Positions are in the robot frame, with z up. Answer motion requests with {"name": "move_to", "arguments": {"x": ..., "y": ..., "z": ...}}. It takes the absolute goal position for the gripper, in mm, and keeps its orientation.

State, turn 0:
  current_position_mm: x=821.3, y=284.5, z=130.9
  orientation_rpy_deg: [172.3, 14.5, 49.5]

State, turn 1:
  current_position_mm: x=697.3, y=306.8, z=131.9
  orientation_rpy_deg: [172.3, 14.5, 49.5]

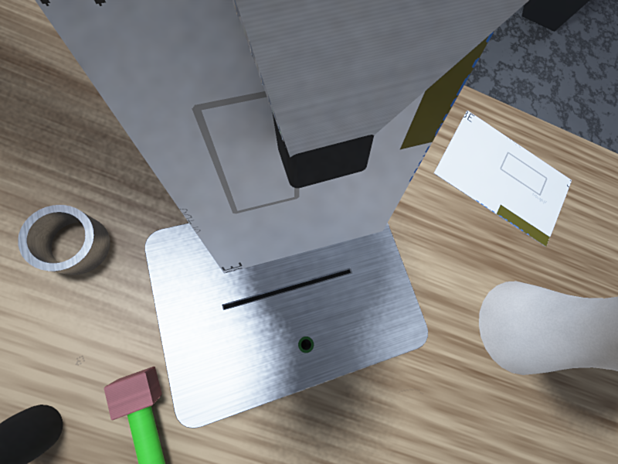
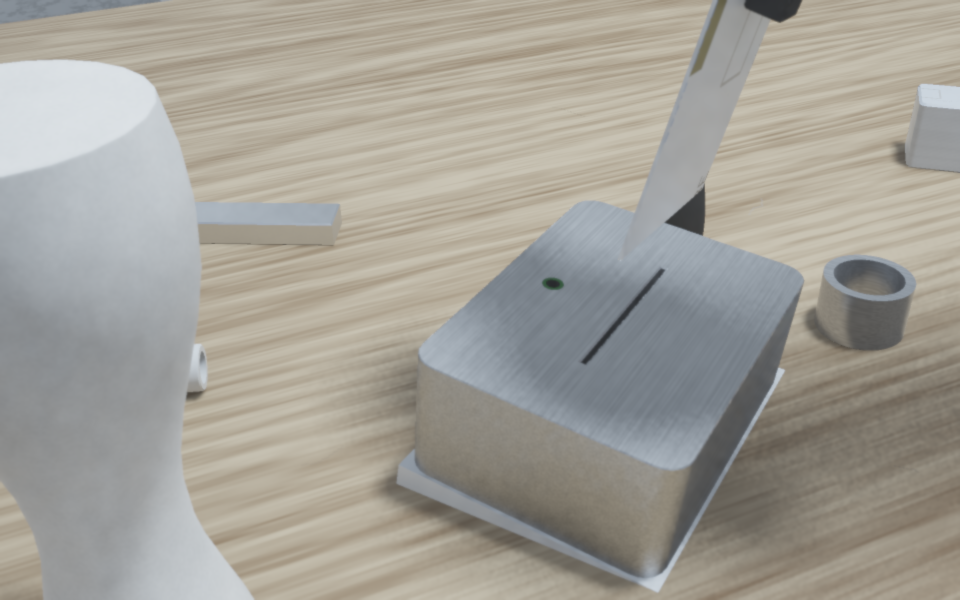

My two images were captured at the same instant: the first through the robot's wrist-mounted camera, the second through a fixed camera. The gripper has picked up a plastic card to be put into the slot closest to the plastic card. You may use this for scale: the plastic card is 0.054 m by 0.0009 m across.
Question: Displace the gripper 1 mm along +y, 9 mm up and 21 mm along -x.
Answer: {"name": "move_to", "arguments": {"x": 676.3, "y": 307.8, "z": 140.9}}
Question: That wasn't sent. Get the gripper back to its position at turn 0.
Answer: {"name": "move_to", "arguments": {"x": 821.3, "y": 284.5, "z": 130.9}}
